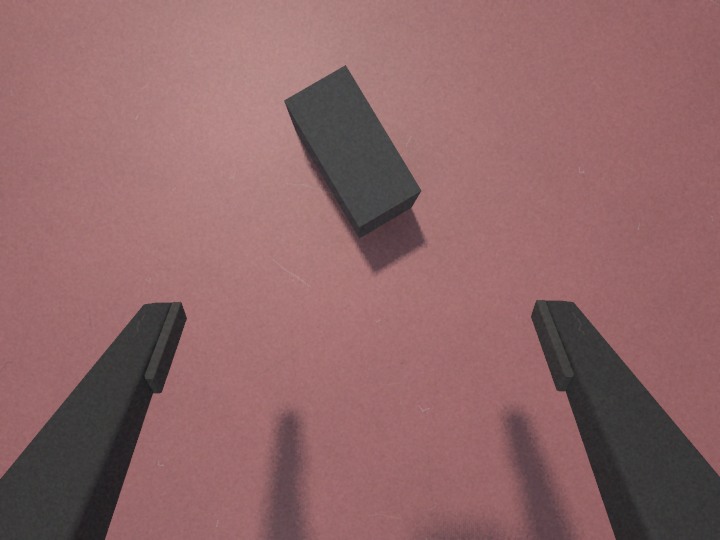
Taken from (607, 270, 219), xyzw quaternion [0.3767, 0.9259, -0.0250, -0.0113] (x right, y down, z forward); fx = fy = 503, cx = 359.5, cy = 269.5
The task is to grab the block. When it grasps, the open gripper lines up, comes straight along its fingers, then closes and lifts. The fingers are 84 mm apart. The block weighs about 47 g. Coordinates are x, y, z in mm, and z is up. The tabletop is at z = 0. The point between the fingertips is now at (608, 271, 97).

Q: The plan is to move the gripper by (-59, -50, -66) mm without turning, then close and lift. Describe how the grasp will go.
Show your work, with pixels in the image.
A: Open fingertips: (267, 102) and (488, 101)
Their height above the table: 31 mm
Way in: clear.
The fingers overlap it by 9 mm from their tips.
Width at the pads: 29 mm
Once gripped, the pads press on it about 15° from head-on.
Weight: about 47 g
Center of mass: (353, 158)
The pads can hold that.
Answer: It's held firmly, and lifts cleanly.
